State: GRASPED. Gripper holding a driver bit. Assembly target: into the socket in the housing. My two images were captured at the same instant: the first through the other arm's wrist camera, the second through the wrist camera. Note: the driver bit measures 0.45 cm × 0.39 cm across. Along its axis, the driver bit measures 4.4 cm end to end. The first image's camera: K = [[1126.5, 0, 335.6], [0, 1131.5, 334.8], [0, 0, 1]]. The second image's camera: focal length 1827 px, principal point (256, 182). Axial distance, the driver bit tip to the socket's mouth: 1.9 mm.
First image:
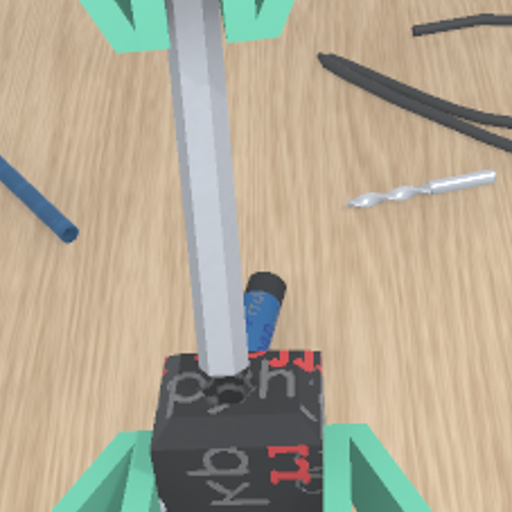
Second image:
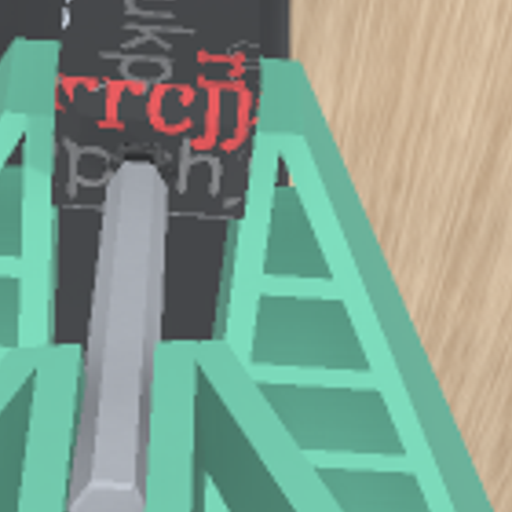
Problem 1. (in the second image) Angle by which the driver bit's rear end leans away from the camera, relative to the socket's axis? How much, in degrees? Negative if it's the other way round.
-17
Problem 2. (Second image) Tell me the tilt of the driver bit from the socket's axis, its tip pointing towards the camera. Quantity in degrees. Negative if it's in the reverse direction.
-17
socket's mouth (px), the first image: (226, 385)
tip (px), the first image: (224, 369)
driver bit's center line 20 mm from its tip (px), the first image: (204, 149)
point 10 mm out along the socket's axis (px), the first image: (215, 297)
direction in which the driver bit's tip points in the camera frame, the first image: [0.05, 0.93, 0.36]
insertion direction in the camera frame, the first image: [0.04, 0.78, 0.62]
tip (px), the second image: (137, 185)
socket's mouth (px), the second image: (139, 169)
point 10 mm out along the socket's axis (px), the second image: (133, 258)
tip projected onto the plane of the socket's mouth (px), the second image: (138, 169)
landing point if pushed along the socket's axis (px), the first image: (226, 385)
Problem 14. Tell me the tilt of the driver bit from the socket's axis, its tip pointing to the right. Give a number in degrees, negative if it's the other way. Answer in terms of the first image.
-2
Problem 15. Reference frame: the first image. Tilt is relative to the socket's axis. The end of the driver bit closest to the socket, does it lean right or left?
It leans left.
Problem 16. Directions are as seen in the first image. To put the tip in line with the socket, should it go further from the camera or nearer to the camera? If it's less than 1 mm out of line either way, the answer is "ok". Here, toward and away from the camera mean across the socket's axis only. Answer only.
ok
